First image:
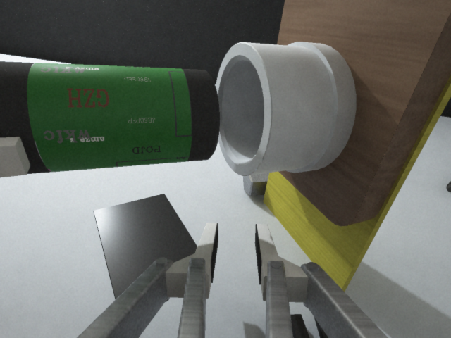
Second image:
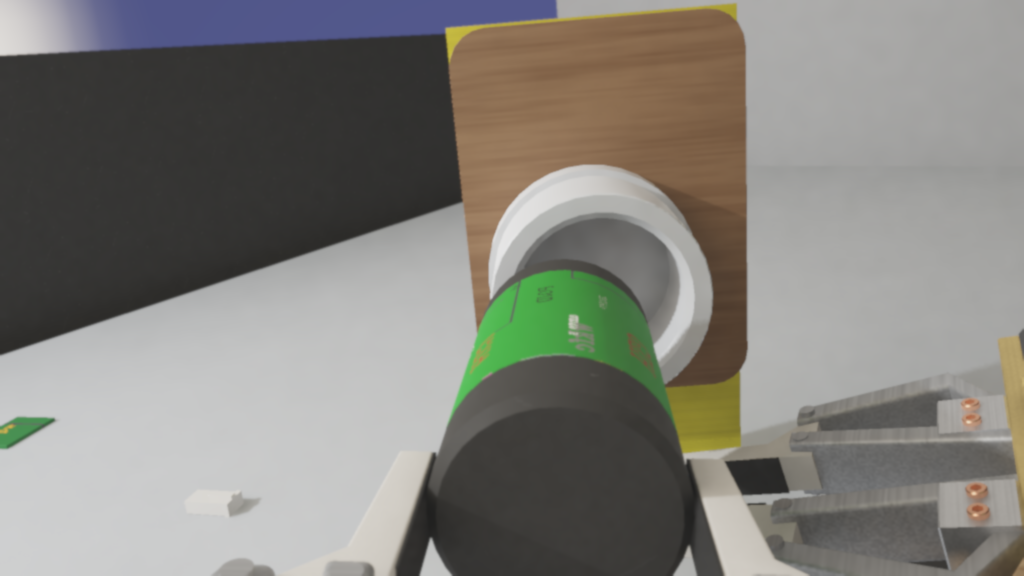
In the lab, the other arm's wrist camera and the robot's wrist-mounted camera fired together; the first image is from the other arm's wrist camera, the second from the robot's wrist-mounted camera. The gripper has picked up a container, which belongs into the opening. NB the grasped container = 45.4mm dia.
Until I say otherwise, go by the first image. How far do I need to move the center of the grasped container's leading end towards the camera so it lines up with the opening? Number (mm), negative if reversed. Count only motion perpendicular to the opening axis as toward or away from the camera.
+13

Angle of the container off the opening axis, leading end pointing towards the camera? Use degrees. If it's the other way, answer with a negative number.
+3

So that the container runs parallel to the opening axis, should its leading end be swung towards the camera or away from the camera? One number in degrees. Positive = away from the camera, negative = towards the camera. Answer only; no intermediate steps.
+3

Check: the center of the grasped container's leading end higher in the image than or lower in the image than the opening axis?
Lower

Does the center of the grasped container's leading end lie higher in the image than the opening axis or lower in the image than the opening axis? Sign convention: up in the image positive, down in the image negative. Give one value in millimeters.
-1

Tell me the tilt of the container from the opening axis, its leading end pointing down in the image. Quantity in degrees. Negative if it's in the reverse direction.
+1

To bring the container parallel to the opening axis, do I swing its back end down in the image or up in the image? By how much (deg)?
Down, 1°
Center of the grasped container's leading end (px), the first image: (207, 116)
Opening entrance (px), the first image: (236, 112)
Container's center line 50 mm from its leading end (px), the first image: (101, 118)
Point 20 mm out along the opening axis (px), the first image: (197, 114)
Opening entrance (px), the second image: (601, 303)
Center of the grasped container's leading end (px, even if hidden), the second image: (564, 338)
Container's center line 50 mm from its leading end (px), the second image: (561, 419)
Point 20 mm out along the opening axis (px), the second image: (608, 326)
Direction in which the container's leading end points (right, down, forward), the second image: [0.06, -0.28, 0.96]
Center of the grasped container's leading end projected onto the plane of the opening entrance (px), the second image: (562, 324)
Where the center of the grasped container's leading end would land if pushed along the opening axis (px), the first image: (226, 115)

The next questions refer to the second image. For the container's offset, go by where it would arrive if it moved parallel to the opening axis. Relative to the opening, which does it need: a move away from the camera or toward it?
toward

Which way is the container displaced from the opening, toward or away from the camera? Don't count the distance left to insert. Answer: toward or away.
away

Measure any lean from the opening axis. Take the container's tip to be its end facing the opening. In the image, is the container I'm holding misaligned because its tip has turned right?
Yes

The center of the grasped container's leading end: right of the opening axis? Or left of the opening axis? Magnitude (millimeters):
Left, 12 mm

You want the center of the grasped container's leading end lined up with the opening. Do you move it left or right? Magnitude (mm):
Right, 12 mm
